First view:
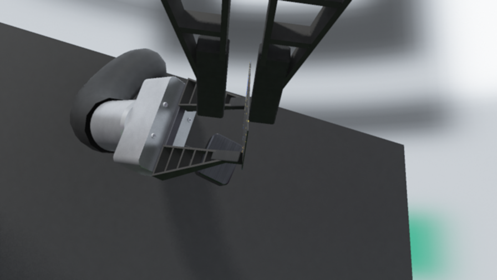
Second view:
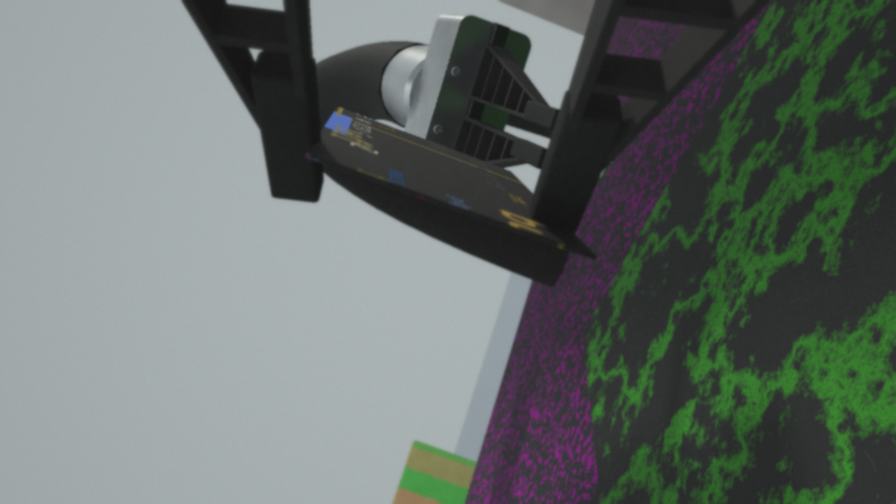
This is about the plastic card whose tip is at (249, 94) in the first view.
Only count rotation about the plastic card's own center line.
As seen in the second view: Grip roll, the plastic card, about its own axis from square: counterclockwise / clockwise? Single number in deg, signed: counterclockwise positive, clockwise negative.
-14

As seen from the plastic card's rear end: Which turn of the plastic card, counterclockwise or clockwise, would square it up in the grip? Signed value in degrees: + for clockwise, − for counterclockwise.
-14

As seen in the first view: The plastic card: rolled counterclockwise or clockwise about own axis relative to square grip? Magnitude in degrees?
counterclockwise, 14°

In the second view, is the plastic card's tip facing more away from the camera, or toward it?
away

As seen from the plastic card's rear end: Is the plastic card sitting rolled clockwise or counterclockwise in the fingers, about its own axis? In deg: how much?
clockwise, 14°
